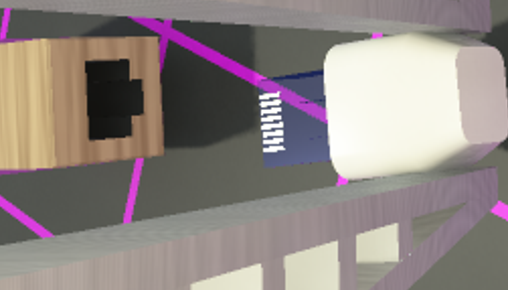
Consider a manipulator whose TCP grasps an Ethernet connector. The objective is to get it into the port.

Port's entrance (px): (109, 99)
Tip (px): (278, 122)
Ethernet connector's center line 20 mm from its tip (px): (394, 106)
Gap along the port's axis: 0.042 m
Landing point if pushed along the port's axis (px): (91, 131)
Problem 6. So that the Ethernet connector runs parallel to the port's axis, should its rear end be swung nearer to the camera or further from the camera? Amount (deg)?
5° nearer
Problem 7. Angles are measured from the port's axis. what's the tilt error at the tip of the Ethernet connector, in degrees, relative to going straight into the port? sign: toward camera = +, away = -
+5°
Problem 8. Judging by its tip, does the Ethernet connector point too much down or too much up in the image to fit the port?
down
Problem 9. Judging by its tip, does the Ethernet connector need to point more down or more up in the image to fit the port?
up
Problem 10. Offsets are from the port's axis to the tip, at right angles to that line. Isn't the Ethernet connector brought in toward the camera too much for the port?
Yes
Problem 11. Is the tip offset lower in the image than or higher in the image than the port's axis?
Lower
